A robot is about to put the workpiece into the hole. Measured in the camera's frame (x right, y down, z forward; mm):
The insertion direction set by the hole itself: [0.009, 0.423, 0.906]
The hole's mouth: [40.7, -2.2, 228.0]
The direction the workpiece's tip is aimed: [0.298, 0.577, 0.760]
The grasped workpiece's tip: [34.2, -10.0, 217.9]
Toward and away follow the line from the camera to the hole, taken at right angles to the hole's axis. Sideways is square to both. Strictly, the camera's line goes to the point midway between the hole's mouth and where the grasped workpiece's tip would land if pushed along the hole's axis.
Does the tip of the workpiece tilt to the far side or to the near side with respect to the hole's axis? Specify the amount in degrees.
Near side, 6°

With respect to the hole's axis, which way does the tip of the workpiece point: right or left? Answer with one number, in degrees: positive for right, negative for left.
20

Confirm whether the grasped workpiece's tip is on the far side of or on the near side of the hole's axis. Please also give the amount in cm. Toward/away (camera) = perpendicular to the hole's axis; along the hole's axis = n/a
Far side, 0.04 cm

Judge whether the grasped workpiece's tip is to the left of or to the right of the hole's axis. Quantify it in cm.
Left, 0.70 cm
